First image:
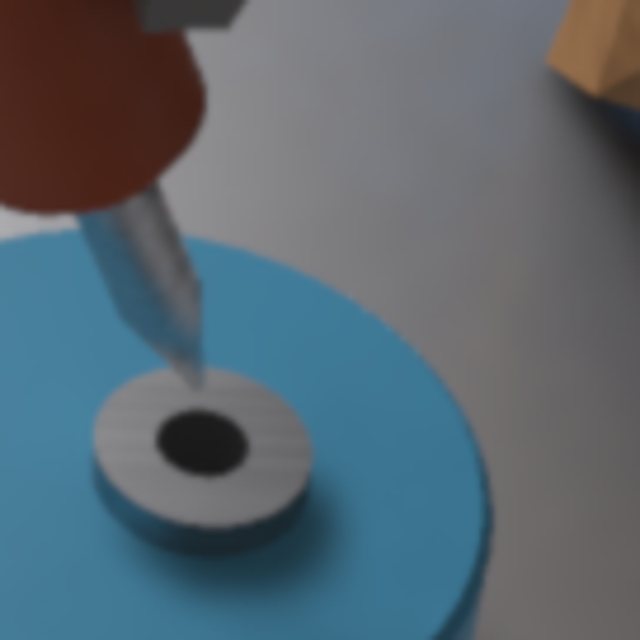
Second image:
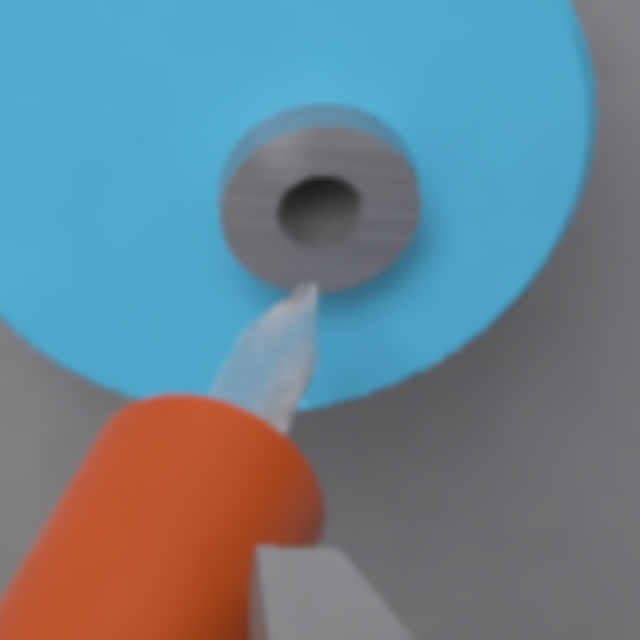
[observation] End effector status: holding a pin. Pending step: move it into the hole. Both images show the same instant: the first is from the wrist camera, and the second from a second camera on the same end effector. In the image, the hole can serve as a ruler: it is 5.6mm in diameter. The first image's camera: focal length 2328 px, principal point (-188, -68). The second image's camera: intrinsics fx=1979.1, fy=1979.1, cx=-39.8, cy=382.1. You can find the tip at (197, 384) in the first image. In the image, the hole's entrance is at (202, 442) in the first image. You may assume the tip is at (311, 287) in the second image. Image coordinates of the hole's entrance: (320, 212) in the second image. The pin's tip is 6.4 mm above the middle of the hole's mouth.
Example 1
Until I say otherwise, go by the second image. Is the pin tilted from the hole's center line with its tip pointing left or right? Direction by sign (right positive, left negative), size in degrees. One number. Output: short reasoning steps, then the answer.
Tip at (311, 287)
30 mm back along its center line: (152, 597)
If it were straight, that would be at (361, 626)
The difference has a component of 202.4 px left
At about 19.55 px/mm, that's 202.4 / 19.55 = 10.4 mm
Its back end leans asin(10.4 / 30) = 20° that way, so its tip points right
So: 20
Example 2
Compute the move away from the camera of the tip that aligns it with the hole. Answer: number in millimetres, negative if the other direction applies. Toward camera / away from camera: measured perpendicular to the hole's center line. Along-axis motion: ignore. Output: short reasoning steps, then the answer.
The second image: tip at (311, 287), hole at (320, 212)
The first image: tip at (197, 384), hole at (202, 442)
Let g be the gap along the axis, d the offset away from the second image's camera, and s the offset to the right in the second image
s ≈ -1.3 mm
In the second image it looks 4.6 mm out along the axis: 0.55 g + 0.83 d + 0.01 s = 4.6
In the first image it looks 3.3 mm out along the axis: 0.7 g - 0.64 d + 0.32 s = 3.3
Solving: g = 6.5 mm, d = 1.3 mm
So: -1.3
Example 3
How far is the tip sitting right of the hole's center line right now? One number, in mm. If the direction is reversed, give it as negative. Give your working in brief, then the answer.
Tip at (311, 287), hole at (320, 212)
Gap along the axis ≈ 6.4 mm
Pushed straight in, it lands at (302, 231)
Its miss has a component of 20.3 px left
Scale that way ≈ 15.6 px/mm
Offset = 20.3 / 15.6 = 1.3 mm
So: -1.3
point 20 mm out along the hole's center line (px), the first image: (228, 187)
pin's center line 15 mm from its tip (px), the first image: (119, 204)
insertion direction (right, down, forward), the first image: [0.02, 0.83, 0.56]
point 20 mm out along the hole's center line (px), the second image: (351, 403)
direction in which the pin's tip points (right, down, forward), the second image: [0.40, -0.57, 0.72]
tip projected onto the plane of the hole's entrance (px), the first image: (189, 462)
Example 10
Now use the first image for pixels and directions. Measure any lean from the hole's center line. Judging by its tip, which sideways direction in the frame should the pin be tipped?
Left
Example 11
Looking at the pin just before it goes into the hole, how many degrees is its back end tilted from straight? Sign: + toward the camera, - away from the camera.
+5°
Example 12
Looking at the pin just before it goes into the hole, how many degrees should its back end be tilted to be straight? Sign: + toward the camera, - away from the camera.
-5°
